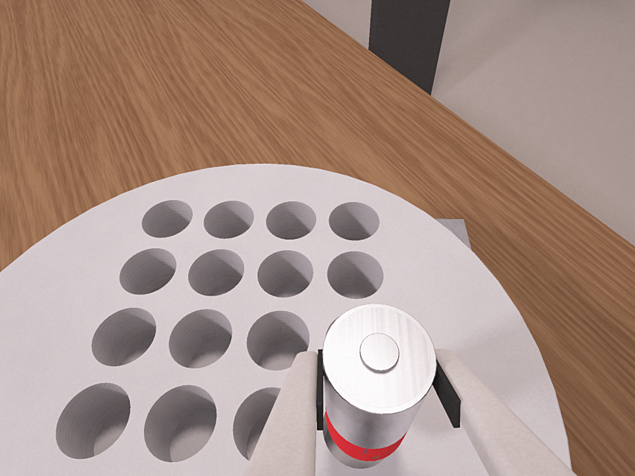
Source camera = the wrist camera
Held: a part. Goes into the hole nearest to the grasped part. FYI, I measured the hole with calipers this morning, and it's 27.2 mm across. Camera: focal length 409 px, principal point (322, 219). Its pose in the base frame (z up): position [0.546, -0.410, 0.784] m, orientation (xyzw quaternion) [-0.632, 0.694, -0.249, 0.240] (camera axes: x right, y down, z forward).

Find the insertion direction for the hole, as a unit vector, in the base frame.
[0.00, 0.00, -1.00]
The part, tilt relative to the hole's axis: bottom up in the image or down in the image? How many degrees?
0 degrees
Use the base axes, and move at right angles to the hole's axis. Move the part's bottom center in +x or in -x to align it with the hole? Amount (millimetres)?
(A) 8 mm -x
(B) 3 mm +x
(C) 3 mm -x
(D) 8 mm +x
B
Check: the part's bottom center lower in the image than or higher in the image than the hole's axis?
Lower
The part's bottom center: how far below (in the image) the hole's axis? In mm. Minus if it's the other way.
3
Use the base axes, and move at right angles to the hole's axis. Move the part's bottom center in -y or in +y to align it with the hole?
+y
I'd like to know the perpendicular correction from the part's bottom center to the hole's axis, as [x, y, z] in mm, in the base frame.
[2.8, 0.8, 0.0]
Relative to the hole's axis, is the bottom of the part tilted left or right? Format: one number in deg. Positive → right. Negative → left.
0
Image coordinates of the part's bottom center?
(366, 415)
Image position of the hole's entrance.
(358, 426)
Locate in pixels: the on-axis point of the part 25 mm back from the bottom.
(371, 389)
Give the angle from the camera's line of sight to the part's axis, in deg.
15
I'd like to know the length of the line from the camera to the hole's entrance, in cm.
17.2 cm
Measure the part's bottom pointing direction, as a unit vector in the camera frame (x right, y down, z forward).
[0.02, 0.65, 0.76]
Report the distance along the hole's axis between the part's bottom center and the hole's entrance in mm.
Can't tell exactly from nearly end-on: about 12 to 31 mm. A look from the side would help.
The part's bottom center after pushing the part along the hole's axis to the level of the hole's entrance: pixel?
(362, 435)
